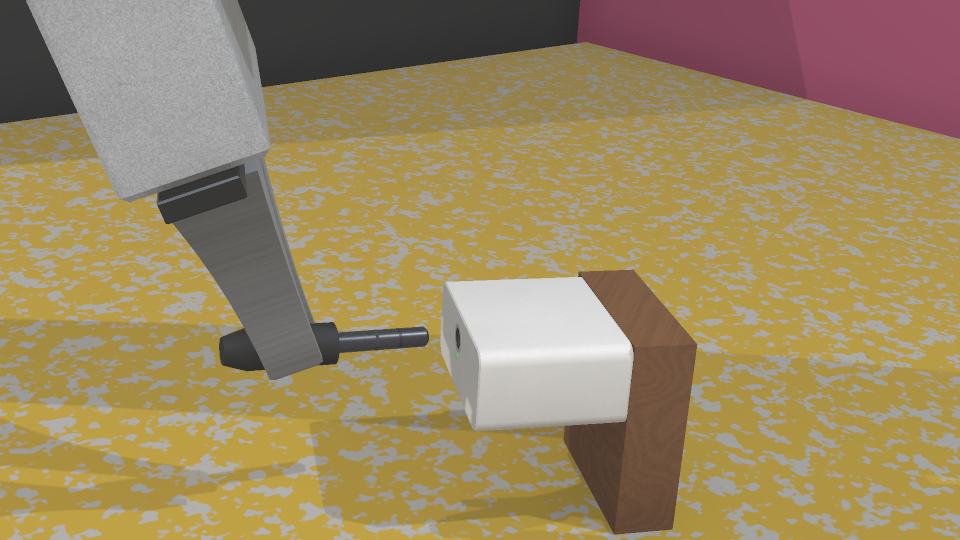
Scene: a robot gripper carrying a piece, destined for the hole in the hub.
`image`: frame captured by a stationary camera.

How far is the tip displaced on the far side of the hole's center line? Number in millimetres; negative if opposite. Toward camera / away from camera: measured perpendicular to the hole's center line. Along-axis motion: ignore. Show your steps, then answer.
Tip at (426, 336), hole at (458, 338)
Gap along the axis ≈ 9.9 mm
Pushed straight in, it lands at (457, 334)
Its miss has a component of 0.5 px further from the camera
Scale that way ≈ 0.62 px/mm
Offset = 0.5 / 0.62 = 0.8 mm
Answer: 0.8

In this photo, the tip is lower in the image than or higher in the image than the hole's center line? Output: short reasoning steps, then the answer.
Tip at (426, 336), hole at (458, 338)
Gap along the axis ≈ 9.9 mm
Pushed straight in, it lands at (457, 334)
Its miss has a component of 3.4 px toward the top of the picture
Scale that way ≈ 3.18 px/mm
Offset = 3.4 / 3.18 = 1.1 mm
Answer: higher

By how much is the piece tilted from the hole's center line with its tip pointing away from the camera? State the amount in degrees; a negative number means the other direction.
10

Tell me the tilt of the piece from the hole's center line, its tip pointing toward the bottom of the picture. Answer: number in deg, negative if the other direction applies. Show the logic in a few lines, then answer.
Tip at (426, 336)
50 mm back along its center line: (268, 347)
If it were straight, that would be at (264, 343)
The difference has a component of 4.2 px toward the bottom of the picture
At about 3.33 px/mm, that's 4.2 / 3.33 = 1.3 mm
Its rear end leans asin(1.3 / 50) = 1° that way, so its tip points toward the top of the picture
Answer: -1
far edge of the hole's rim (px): (455, 338)
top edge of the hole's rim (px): (457, 327)
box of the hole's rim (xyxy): [455, 327, 460, 349]
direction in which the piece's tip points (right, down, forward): [0.92, -0.05, 0.38]
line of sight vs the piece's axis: 70 degrees
